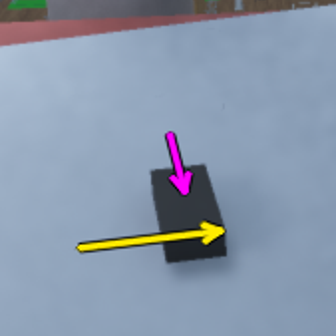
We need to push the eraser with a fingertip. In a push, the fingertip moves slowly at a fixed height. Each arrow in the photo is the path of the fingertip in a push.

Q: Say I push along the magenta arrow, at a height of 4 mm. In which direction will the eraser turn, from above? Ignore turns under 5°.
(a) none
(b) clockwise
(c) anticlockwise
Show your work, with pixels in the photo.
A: The push goes from (170, 135) to (184, 191).
In the photo, it goes mostly down.
The center of mass is at (186, 211).
The push's line passes through the center of mass.
Pushing down, through the center of mass, slides it with almost no turn.
Answer: a
